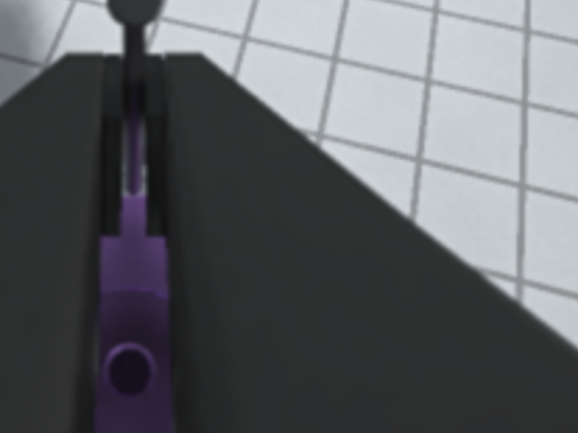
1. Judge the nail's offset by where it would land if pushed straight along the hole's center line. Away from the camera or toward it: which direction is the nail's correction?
Toward the camera.
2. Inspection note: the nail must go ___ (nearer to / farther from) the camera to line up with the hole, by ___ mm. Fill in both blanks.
Nearer to, 20 mm
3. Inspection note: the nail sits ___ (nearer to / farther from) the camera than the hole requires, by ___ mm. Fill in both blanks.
Farther from, 20 mm
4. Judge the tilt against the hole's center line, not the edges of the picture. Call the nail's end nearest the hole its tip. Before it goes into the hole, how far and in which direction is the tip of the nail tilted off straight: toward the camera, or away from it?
7° away from the camera
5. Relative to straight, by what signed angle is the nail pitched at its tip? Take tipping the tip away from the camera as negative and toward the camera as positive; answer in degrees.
-7°
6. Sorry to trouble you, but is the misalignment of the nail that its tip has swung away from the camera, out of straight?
Yes
